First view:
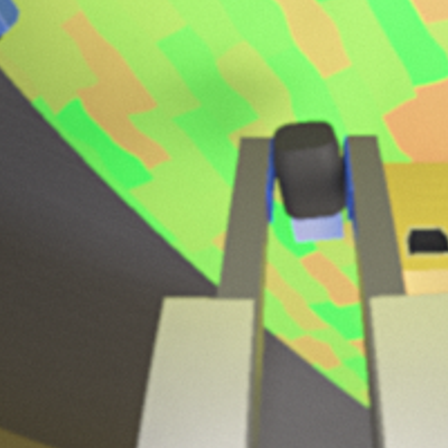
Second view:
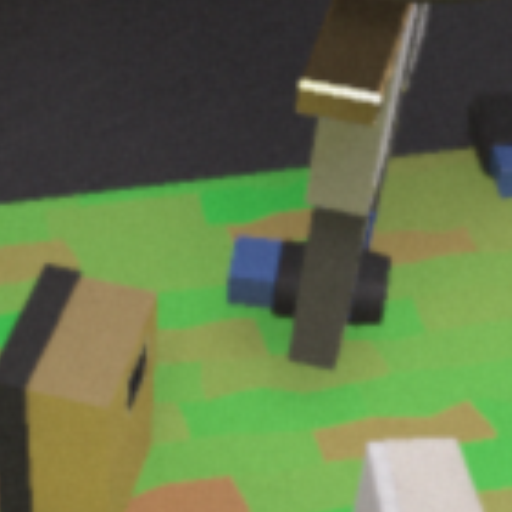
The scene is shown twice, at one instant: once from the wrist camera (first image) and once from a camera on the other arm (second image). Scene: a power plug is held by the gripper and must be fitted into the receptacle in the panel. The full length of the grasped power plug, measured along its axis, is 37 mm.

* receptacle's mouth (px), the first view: [428, 240]
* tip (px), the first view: [319, 226]
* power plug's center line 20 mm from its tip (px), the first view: [311, 181]
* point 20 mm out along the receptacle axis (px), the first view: [437, 199]
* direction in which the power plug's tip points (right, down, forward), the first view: [0.12, 0.75, 0.65]
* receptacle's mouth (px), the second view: [136, 378]
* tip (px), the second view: [230, 272]
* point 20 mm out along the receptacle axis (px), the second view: [220, 397]
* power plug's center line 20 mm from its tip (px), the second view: [313, 282]
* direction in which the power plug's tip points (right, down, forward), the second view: [-0.97, -0.14, 0.17]
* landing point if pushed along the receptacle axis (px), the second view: [181, 262]
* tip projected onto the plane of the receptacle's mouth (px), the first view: [319, 251]

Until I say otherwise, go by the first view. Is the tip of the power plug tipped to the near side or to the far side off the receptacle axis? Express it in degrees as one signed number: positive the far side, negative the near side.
2

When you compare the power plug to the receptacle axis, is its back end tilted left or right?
left

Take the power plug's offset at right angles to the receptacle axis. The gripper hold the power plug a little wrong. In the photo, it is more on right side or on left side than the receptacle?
Left side

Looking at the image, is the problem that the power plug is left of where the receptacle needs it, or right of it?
It's left of it.

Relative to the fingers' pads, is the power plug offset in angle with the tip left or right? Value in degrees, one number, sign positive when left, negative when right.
-6

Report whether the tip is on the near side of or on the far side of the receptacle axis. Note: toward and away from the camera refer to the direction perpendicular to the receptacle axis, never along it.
near side

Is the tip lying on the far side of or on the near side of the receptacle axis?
near side
